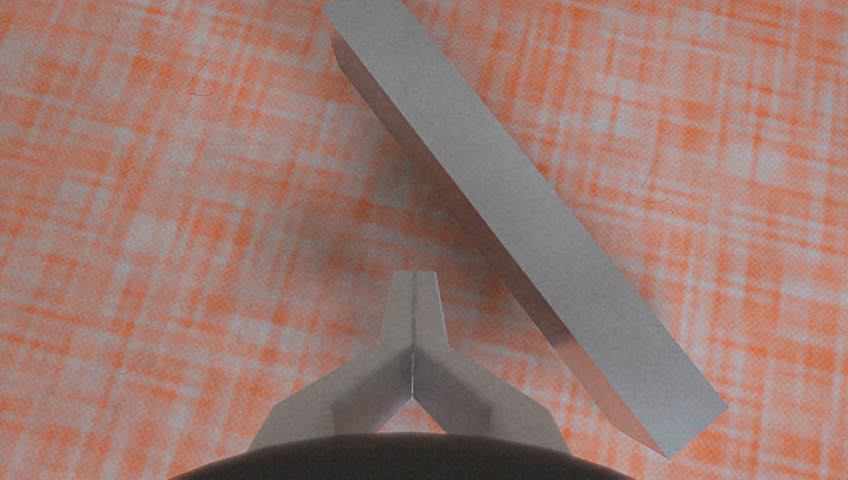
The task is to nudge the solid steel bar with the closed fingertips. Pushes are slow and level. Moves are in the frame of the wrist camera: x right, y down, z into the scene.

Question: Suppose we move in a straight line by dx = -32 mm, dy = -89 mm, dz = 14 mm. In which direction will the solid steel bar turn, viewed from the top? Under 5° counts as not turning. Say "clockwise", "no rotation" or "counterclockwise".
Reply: no rotation

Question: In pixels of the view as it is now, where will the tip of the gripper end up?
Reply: (312, 0)

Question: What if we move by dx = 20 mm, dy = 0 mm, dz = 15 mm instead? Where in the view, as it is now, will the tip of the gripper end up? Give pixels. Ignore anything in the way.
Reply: (479, 290)

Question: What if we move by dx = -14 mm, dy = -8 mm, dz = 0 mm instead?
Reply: (364, 268)
